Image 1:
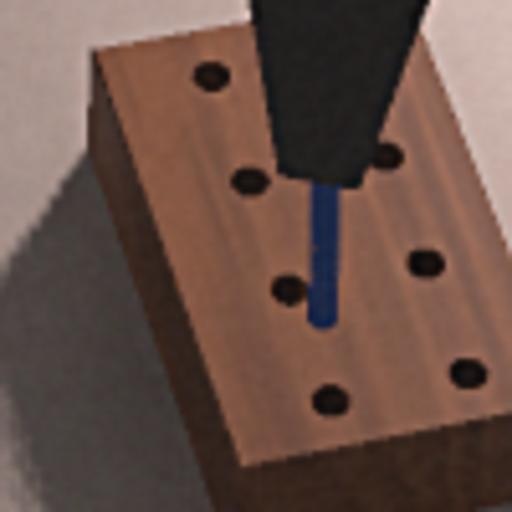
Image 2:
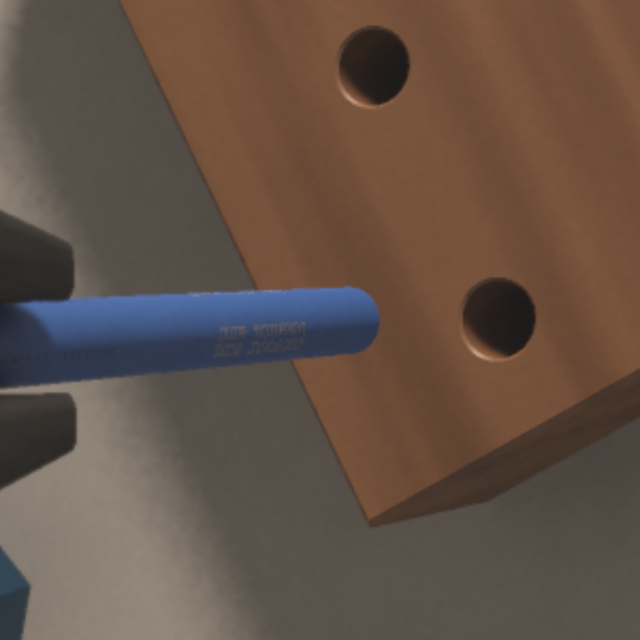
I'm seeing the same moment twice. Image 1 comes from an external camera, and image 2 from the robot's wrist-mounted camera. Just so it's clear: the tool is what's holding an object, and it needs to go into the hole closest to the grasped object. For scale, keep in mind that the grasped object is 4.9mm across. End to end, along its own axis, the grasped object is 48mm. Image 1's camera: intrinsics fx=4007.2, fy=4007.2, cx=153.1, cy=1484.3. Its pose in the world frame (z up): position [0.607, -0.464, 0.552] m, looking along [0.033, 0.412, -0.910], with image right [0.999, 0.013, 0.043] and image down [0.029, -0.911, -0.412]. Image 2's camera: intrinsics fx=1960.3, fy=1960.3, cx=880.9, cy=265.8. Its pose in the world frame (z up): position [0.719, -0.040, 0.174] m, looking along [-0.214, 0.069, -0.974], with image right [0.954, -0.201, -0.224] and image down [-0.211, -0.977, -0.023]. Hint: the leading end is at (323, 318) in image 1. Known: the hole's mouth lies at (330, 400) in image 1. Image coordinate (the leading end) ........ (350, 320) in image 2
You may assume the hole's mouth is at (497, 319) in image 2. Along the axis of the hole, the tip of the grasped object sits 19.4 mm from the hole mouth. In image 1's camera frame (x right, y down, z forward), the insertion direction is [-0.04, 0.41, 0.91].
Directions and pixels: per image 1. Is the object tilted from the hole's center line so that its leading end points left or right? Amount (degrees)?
Right, 4 degrees
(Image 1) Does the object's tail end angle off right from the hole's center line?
No
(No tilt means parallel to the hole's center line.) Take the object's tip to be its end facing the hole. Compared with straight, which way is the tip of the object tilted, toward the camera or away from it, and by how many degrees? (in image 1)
Away from the camera, 2°
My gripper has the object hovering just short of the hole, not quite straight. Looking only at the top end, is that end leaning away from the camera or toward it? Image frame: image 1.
Toward the camera.
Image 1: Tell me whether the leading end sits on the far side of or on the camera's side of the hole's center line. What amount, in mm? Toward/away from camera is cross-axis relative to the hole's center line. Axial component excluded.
Far side, 0.3 mm
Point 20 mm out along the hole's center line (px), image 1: (340, 319)
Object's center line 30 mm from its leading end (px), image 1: (325, 189)
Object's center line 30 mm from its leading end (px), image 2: (70, 340)
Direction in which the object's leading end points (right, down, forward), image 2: [0.28, -0.01, 0.96]
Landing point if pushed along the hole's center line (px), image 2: (464, 319)
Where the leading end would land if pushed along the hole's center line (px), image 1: (313, 397)
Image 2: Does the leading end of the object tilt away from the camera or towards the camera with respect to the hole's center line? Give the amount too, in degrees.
Towards, 3 degrees
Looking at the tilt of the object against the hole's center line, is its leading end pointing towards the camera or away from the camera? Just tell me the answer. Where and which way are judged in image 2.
Towards
